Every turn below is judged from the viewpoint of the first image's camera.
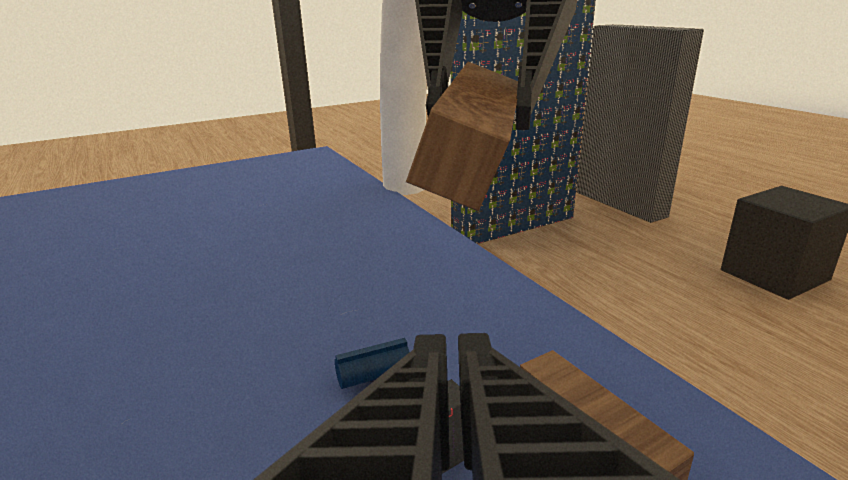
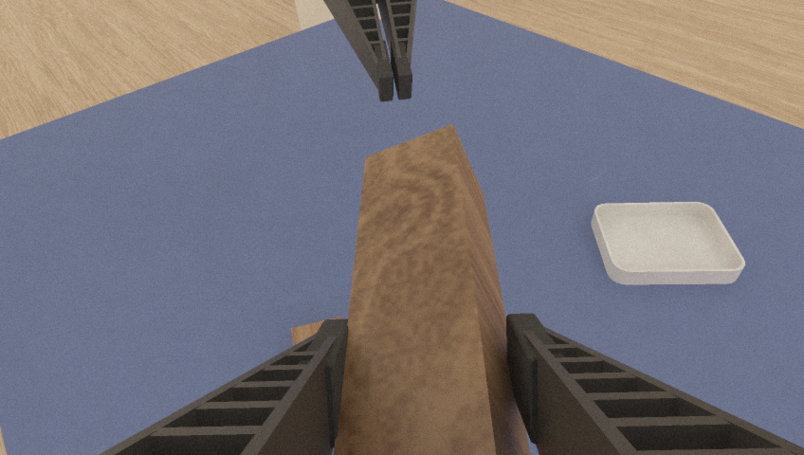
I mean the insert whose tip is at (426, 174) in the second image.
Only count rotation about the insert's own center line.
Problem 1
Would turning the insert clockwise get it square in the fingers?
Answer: No
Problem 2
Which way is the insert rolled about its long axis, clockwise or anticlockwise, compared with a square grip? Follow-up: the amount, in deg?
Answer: Clockwise, 21 deg
